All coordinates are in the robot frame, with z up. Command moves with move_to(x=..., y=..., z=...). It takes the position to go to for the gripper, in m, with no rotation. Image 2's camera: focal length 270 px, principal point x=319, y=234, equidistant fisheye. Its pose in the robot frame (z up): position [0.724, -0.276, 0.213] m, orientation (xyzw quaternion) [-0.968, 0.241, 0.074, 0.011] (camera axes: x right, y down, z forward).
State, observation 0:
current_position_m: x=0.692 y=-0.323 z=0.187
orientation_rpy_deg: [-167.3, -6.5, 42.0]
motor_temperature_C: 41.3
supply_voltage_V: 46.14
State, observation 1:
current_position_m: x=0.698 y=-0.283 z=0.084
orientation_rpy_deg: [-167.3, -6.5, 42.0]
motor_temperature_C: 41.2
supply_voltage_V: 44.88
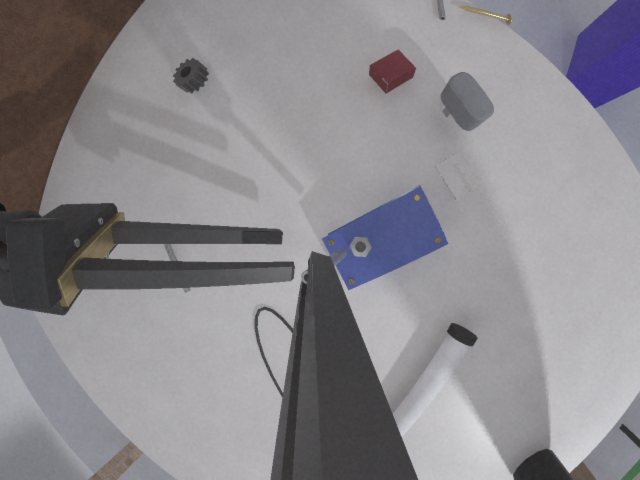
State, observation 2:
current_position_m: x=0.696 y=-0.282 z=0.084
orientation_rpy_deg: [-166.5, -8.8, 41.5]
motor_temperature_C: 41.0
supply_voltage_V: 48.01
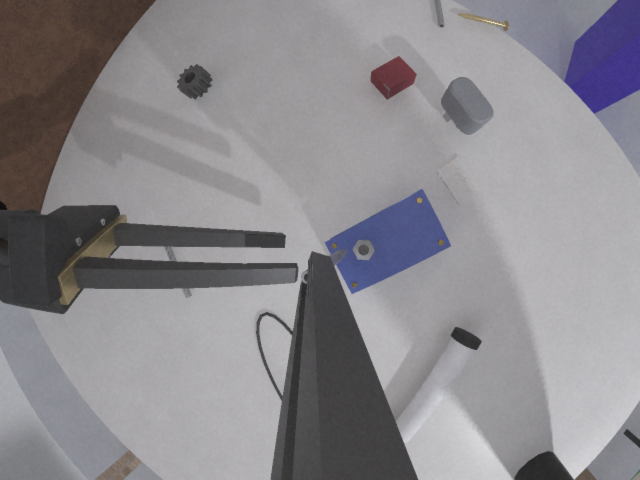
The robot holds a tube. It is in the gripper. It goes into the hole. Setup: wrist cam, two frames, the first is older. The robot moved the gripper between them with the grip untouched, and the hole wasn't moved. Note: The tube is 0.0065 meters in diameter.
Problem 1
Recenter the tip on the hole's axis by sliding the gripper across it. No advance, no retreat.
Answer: move_to(x=0.708, y=-0.287, z=0.087)
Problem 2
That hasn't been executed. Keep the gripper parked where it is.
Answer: move_to(x=0.696, y=-0.282, z=0.084)
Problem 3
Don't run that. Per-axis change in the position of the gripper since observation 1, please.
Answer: x=-0.002 y=0.001 z=0.000
